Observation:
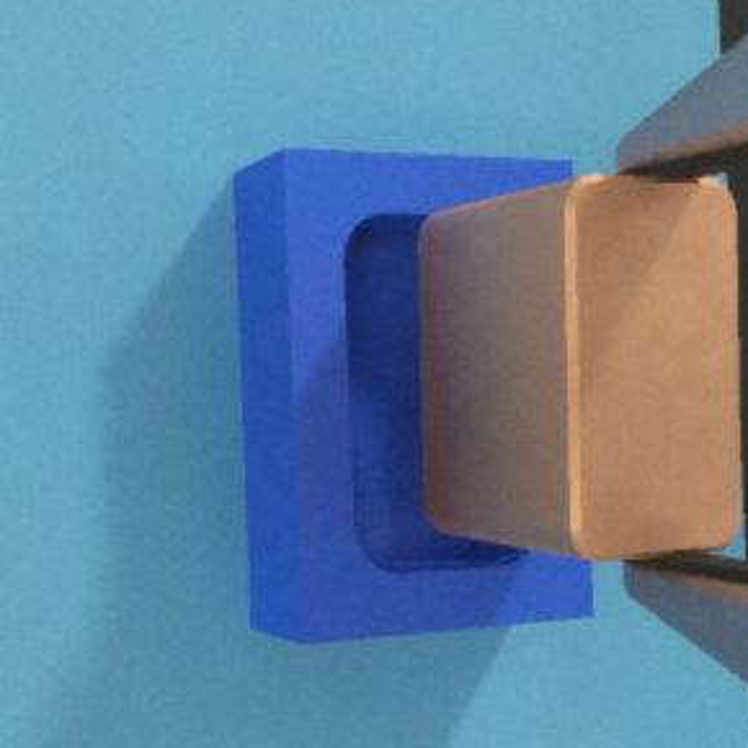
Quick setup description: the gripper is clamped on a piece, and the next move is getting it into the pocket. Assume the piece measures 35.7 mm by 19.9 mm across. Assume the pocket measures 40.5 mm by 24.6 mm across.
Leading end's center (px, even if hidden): (493, 371)
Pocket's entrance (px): (444, 391)
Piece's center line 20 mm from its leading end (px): (622, 368)
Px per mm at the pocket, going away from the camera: 7.6
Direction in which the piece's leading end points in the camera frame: [-0.31, -0.01, 0.95]
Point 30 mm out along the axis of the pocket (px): (639, 375)
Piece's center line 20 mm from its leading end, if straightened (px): (622, 358)
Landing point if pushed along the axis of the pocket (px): (478, 372)

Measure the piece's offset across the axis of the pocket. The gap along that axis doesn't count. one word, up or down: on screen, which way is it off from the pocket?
up

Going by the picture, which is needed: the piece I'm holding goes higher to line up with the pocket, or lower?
lower

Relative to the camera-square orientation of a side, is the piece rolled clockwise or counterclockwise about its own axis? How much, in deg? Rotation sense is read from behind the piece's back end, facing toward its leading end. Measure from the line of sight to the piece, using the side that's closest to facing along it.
0 degrees

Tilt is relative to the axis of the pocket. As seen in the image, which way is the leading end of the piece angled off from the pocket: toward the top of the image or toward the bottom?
top

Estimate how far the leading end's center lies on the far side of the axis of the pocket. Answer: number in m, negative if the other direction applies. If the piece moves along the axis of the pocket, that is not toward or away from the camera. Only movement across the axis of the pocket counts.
0.0047
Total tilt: 3 degrees
